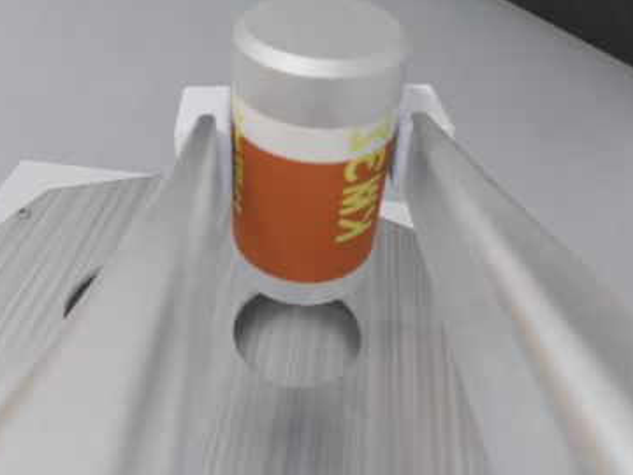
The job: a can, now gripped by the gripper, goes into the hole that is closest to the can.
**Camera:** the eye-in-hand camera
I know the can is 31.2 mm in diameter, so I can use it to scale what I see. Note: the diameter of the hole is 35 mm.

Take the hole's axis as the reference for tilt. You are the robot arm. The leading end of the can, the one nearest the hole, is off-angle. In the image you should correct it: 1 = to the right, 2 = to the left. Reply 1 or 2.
1
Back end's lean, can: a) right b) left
a
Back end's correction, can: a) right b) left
b
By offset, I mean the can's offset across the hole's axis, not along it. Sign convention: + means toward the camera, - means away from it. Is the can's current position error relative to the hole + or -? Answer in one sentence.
The error is +.
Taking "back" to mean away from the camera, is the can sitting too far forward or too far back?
too far forward
